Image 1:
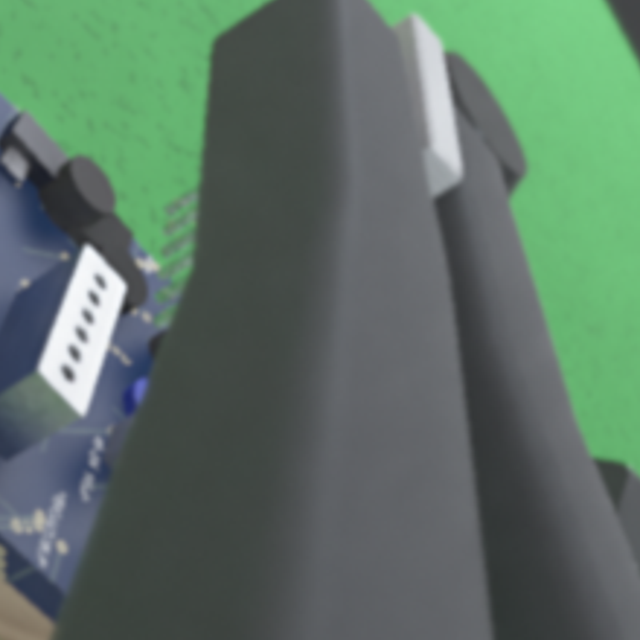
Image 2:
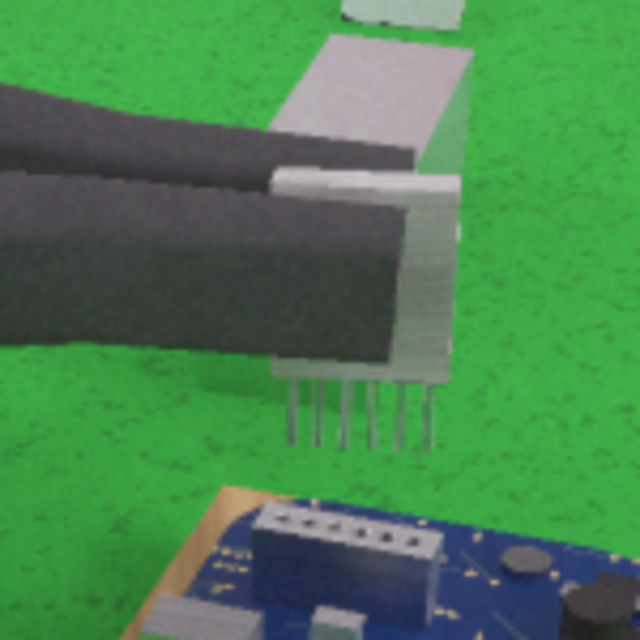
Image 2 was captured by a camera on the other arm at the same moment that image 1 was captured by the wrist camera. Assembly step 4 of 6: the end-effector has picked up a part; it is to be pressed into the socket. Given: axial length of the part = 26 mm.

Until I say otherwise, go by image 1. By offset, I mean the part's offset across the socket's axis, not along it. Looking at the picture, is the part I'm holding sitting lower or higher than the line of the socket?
higher
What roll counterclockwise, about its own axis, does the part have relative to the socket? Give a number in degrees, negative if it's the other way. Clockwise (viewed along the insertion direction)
11
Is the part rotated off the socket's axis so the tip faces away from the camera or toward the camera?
away
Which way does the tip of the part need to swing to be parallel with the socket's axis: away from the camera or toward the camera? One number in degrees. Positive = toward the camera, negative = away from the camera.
2
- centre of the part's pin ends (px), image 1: (162, 264)
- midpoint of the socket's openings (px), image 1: (85, 325)
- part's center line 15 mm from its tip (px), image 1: (318, 165)
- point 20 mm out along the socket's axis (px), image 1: (287, 197)
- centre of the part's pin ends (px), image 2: (358, 447)
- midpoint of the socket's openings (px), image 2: (347, 529)
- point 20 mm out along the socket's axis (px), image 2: (359, 335)
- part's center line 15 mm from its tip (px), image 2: (362, 294)
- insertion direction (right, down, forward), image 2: [-0.04, 0.77, 0.63]
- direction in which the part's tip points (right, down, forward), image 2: [-0.01, 0.79, 0.61]
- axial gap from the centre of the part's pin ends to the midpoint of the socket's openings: 8.5 mm
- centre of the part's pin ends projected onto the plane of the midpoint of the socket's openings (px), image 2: (353, 527)
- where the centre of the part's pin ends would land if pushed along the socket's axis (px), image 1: (80, 316)
